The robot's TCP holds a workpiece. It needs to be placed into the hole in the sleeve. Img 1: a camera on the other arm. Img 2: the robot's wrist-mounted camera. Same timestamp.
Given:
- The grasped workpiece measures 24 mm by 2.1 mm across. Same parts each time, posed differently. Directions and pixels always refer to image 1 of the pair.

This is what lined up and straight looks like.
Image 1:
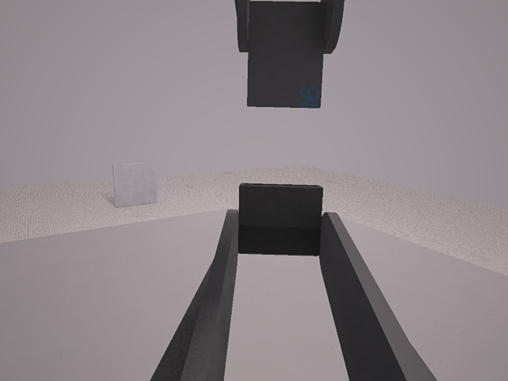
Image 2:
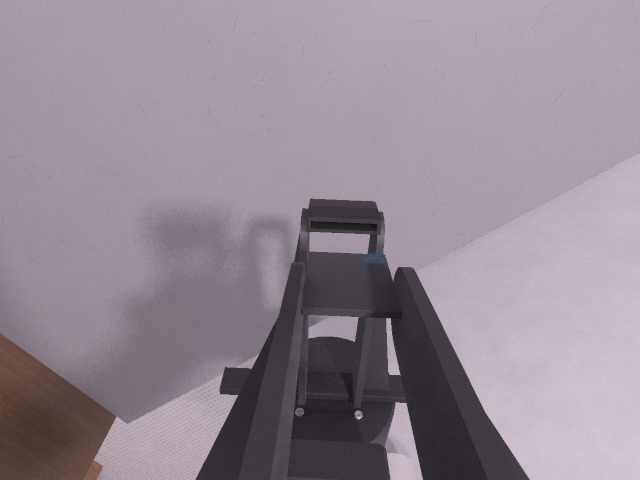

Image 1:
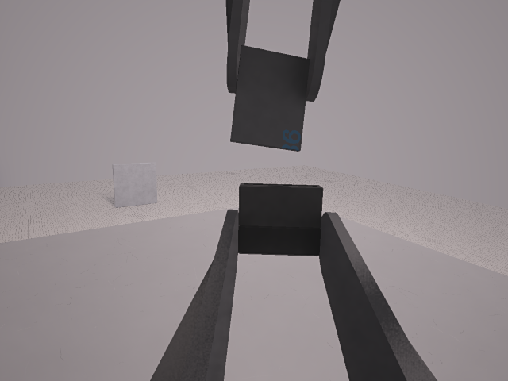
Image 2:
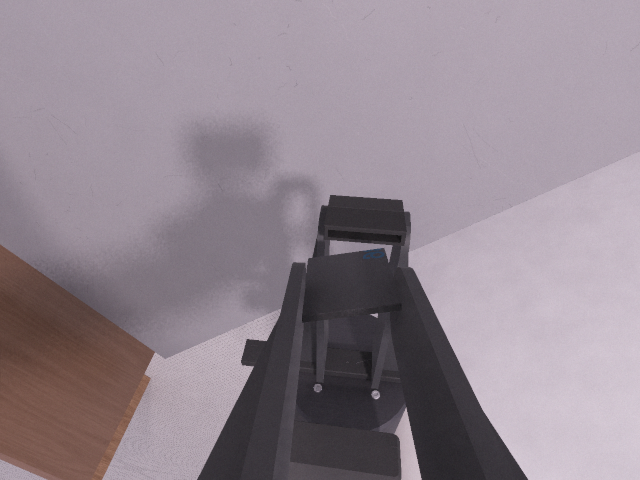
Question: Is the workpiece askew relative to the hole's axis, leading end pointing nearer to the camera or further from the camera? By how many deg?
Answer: 10.2° nearer
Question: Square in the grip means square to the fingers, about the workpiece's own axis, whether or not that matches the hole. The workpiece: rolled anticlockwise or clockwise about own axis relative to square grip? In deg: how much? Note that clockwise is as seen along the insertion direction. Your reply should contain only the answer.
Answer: 11.5° anticlockwise
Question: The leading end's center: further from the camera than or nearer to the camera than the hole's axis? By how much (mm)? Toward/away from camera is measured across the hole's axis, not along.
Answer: 0.1 mm further
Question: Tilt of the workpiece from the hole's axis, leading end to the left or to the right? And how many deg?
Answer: 4.3° left
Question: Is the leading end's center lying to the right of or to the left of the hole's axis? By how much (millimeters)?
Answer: 5.4 mm left
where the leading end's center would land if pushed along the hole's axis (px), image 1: (264, 184)
